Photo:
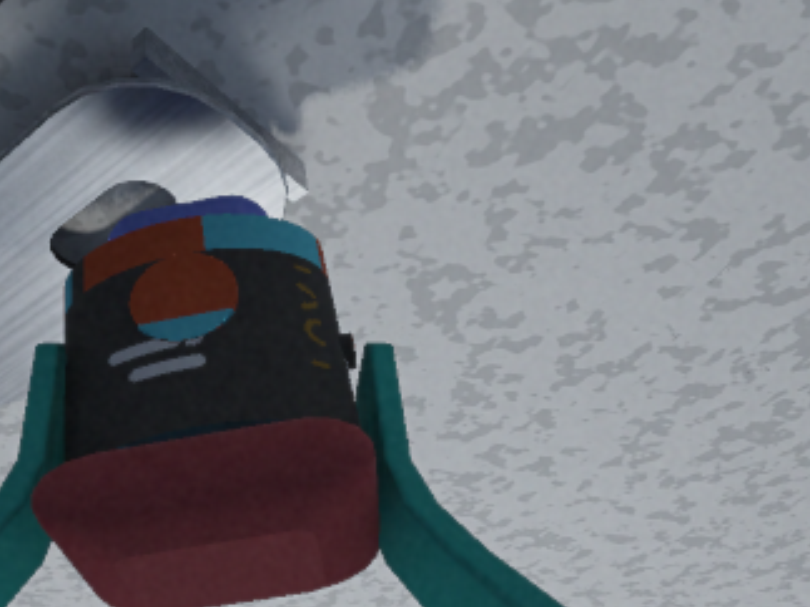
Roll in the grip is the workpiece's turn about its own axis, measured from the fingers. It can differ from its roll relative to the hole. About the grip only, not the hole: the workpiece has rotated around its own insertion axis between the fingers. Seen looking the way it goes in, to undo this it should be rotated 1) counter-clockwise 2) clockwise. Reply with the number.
2
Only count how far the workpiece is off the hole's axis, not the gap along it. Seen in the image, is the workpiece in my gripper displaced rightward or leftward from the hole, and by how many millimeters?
Rightward, 11.1 mm
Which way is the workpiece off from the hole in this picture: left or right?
right
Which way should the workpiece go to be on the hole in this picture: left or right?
left
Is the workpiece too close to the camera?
Yes.
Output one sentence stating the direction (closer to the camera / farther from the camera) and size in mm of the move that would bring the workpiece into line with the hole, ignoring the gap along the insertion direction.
Move it 12.0 mm farther from the camera.
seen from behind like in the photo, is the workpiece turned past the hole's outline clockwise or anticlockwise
clockwise
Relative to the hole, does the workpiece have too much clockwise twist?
Yes.
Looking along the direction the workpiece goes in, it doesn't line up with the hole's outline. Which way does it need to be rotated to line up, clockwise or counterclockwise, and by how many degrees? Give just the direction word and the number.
counterclockwise 33
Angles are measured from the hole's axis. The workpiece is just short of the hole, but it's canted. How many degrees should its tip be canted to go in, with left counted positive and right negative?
-4°
